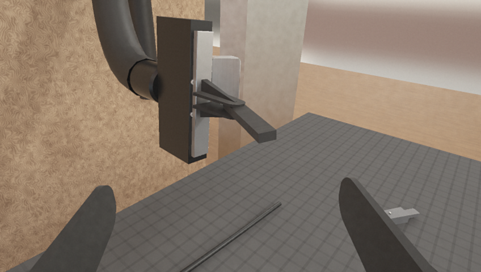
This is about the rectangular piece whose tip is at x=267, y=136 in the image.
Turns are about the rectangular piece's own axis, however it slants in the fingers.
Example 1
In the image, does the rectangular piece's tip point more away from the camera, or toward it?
toward

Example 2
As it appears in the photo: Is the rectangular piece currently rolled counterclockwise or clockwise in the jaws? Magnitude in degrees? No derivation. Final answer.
9° counterclockwise

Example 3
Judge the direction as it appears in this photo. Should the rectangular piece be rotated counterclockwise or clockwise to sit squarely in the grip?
clockwise
